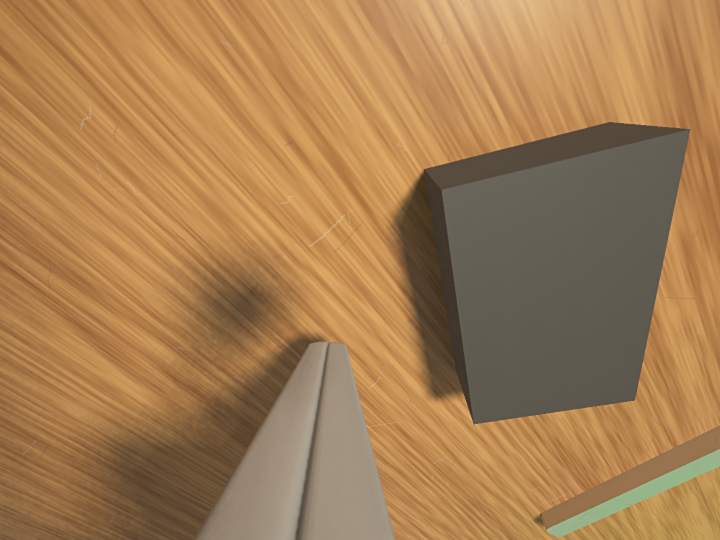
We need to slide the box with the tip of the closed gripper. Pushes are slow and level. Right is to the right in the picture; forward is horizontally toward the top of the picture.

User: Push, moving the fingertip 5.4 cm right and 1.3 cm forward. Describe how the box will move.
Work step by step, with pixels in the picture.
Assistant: The push goes from (328, 346) to (494, 316).
In the picture, it goes mostly right.
The center of mass is at (534, 289). Projected to the push's height, it's at (547, 305).
The push's line passes through the center of mass.
Pushing right, through the center of mass, slides it with almost no turn.
Answer: It slides along with almost no turn.
